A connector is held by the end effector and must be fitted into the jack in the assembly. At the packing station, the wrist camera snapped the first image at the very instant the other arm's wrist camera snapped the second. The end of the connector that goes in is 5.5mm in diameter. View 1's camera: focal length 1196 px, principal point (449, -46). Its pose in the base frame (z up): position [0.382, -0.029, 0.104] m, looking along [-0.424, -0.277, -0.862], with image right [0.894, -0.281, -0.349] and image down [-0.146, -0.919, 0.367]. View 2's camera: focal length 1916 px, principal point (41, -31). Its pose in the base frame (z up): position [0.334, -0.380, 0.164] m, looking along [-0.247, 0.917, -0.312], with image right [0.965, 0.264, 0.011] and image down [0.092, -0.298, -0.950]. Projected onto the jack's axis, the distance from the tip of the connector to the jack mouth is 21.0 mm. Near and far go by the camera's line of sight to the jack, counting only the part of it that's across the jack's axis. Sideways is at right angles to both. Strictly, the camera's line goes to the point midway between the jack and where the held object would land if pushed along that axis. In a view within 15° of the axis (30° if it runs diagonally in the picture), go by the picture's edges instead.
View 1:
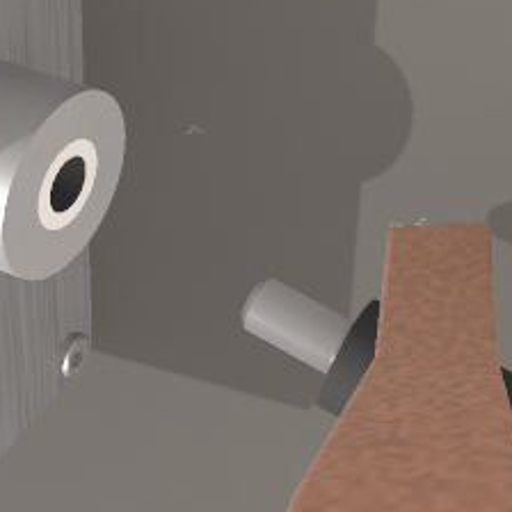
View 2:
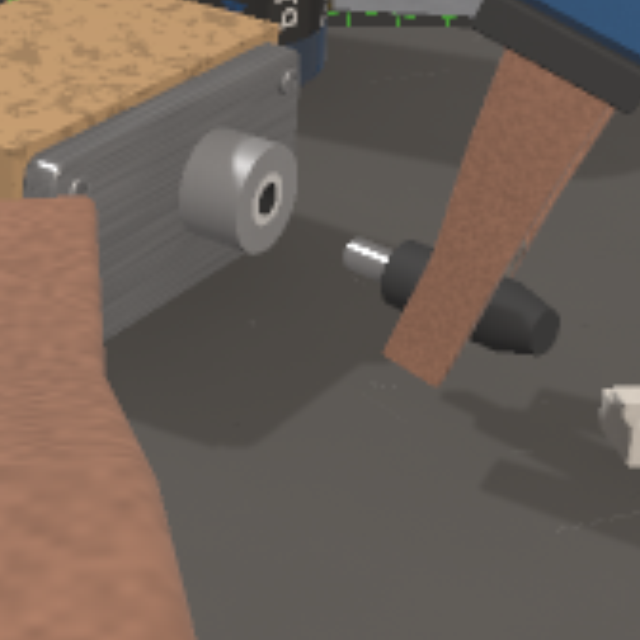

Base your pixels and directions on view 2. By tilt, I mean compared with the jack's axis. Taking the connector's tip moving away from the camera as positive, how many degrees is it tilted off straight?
10°

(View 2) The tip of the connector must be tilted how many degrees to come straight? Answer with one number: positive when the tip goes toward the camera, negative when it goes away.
+10°

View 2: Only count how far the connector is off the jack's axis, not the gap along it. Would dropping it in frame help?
No

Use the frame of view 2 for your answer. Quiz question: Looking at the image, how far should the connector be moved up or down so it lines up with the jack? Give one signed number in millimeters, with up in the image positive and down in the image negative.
+4.0 mm

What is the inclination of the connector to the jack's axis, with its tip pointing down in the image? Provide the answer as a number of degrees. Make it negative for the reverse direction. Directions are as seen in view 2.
-3

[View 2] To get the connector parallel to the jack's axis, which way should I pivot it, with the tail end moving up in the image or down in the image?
up

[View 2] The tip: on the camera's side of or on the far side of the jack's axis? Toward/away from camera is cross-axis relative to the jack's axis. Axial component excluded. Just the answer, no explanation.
camera's side

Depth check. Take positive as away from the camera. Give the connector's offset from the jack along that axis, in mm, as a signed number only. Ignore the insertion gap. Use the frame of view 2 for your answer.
-5.9
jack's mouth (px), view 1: (68, 184)
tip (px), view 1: (252, 299)
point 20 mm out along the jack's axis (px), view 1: (242, 243)
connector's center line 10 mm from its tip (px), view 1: (339, 347)
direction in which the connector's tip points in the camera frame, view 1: [-0.89, -0.40, 0.22]
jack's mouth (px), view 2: (267, 199)
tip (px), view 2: (350, 251)
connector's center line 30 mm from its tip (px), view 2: (500, 313)
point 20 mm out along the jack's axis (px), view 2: (367, 232)
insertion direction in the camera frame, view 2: [-0.78, -0.20, 0.60]
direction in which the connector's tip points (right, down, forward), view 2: [-0.65, -0.21, 0.73]
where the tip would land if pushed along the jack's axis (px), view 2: (244, 216)
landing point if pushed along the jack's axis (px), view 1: (74, 236)
